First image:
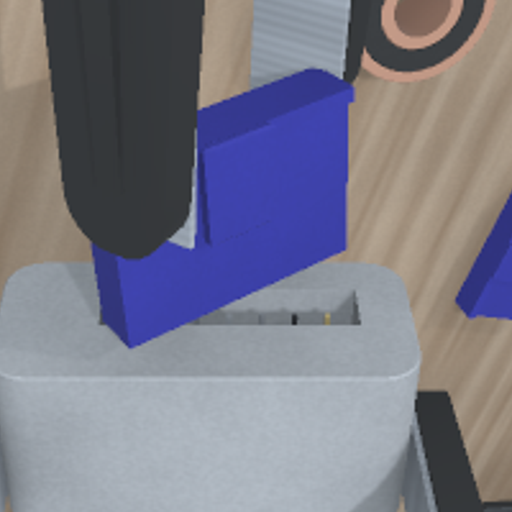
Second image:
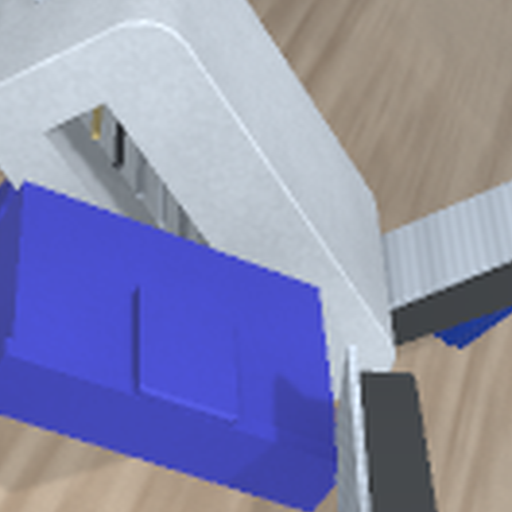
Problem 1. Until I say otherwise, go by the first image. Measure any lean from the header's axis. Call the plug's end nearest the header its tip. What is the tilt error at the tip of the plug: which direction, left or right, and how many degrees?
Right, 4°
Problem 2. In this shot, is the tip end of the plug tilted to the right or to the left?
It's tilted to the right.
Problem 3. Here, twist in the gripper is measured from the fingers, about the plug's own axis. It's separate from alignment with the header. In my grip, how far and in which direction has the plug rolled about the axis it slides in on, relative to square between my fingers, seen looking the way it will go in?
25° clockwise
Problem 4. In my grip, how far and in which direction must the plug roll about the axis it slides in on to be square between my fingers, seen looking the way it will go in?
25° counterclockwise
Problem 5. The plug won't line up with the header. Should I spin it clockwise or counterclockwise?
Spin it 33° clockwise.
